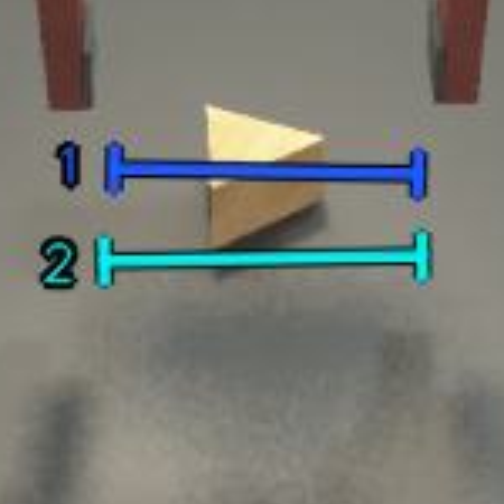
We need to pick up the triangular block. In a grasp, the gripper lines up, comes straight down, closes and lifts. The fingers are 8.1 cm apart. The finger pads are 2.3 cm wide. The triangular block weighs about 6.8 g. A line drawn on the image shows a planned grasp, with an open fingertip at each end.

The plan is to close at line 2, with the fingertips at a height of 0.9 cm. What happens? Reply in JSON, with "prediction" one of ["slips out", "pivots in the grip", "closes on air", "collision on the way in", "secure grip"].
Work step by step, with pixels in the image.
Open fingertips: (104, 261) and (422, 255)
Way in: clear.
Between the pads: nothing. They close 0.5 cm to the side of it.
Answer: {"prediction": "closes on air"}
